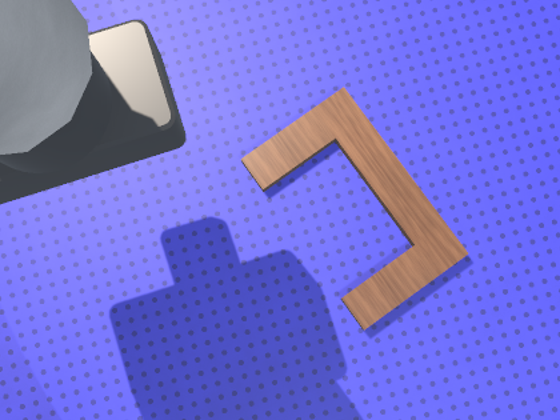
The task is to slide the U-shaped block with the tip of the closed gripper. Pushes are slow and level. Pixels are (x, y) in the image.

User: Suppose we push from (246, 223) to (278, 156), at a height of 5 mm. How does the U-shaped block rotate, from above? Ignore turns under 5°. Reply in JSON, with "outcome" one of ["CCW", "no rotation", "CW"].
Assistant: {"outcome": "CW"}
